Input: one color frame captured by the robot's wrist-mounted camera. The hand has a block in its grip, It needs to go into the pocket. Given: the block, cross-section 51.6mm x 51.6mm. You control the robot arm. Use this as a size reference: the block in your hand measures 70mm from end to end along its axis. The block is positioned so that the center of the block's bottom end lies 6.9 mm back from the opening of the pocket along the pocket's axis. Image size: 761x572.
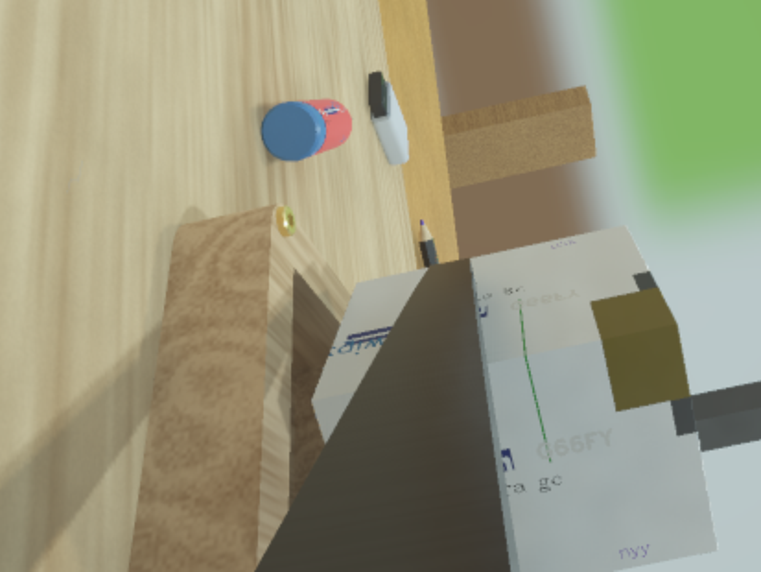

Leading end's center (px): [366, 432]
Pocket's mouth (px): [335, 425]
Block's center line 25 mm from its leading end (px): [472, 410]
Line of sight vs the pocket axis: 73°
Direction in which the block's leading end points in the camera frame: [-0.98, 0.22, 0.03]
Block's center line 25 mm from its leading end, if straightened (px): [472, 410]
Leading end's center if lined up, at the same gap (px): [364, 419]
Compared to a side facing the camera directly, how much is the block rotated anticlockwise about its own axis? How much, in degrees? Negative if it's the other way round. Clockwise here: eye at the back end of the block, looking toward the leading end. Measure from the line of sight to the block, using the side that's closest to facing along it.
33
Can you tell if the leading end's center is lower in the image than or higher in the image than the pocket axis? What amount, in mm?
Lower, 2.8 mm
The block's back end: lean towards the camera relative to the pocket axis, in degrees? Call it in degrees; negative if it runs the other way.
0
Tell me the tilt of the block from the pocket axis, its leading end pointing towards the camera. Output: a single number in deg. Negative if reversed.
0
